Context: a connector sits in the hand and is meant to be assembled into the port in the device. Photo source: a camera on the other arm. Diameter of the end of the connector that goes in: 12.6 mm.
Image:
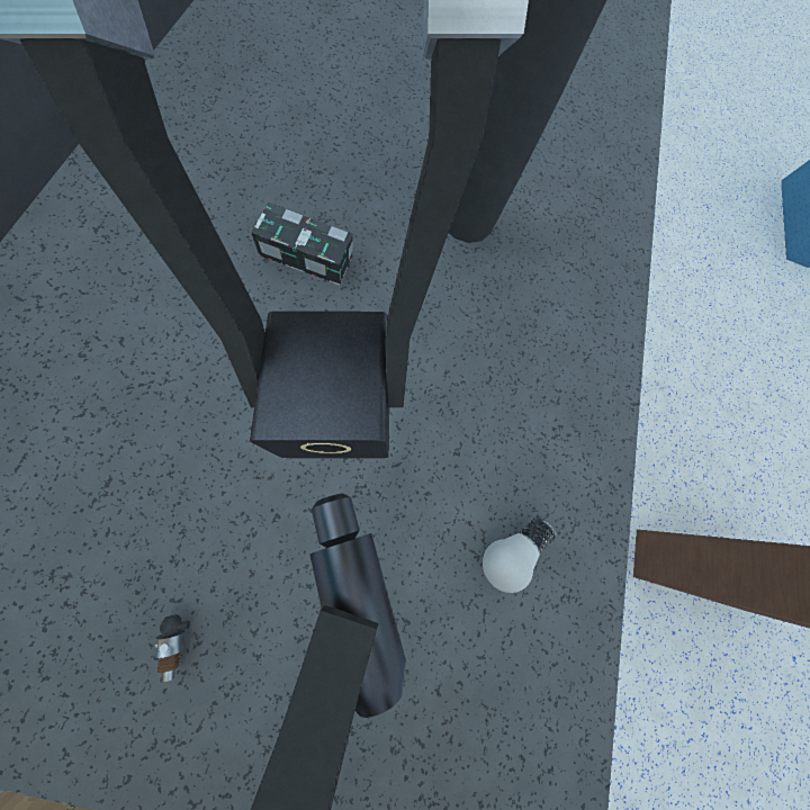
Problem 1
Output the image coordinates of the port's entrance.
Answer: (326, 448)
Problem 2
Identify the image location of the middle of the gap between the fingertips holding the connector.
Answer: (356, 605)
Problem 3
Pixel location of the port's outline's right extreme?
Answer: (346, 449)
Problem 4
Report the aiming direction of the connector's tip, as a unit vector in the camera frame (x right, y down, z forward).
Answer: [-0.30, -0.91, 0.29]
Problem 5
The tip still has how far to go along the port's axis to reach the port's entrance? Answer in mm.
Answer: 16 mm
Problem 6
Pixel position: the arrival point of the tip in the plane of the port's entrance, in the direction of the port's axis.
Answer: (333, 448)
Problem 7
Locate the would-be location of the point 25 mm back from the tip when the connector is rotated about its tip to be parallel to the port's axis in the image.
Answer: (324, 586)
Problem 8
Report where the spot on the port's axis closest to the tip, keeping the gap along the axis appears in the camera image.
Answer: (322, 497)
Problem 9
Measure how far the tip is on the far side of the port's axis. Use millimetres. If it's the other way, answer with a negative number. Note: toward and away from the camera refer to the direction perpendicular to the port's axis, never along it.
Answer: 0
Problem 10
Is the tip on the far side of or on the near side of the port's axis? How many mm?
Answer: 0 mm
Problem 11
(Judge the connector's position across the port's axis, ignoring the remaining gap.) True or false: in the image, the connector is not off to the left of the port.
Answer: True
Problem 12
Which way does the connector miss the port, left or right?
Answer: right
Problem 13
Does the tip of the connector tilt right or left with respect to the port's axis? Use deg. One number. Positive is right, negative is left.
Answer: -17
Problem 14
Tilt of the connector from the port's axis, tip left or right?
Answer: left
